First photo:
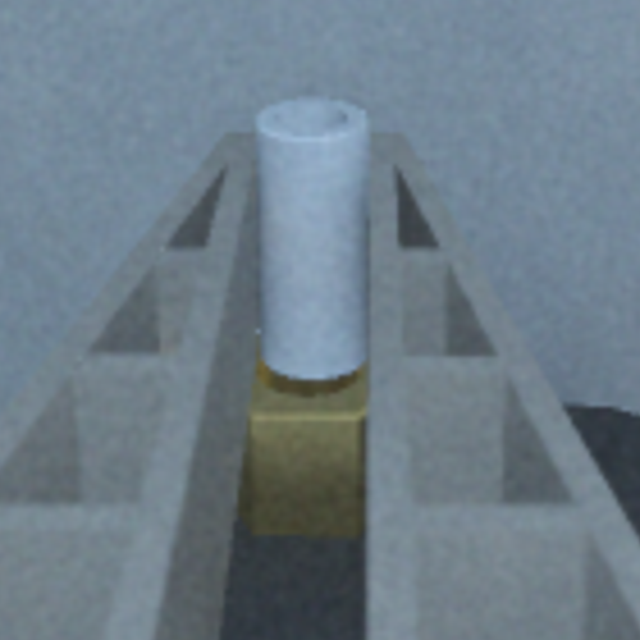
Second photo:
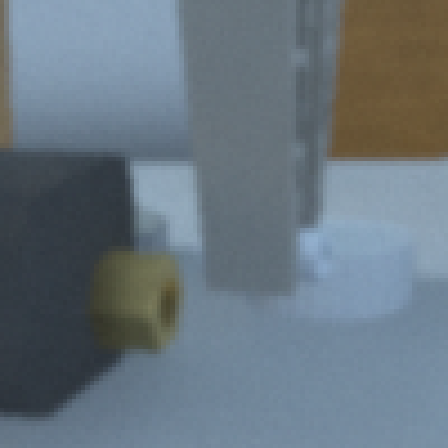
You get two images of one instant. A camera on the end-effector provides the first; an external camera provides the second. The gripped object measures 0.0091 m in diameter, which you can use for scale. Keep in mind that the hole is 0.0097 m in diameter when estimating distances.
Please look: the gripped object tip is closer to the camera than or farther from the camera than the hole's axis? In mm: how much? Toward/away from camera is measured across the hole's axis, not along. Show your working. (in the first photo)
The first photo: tip at [315, 350], hole at [309, 369]
The second photo: tip at [207, 250], hole at [168, 304]
Let g be the gap along the axis, d the offset away from the first photo's camera, and s the offset to the right in the first photo
s ≈ 0.6 mm
In the first photo it looks 1.5 mm out along the axis: 0.87 g + 0.5 d = 1.5
In the second photo it looks -9.9 mm across the axis (down is positive): 0.95 d + 0.31 s = -9.9
Solving: g = 7.8 mm, d = -10.6 mm
So: closer, 10.6 mm
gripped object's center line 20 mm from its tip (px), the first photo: [311, 128]
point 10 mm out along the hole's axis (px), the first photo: [308, 270]
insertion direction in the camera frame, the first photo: [0.00, 0.96, 0.28]
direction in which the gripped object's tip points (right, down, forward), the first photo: [0.00, 0.96, 0.29]
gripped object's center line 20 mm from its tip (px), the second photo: [318, 257]
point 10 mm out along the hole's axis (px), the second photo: [221, 308]
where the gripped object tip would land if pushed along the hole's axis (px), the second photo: [166, 248]
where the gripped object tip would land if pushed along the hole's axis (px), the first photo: [315, 432]
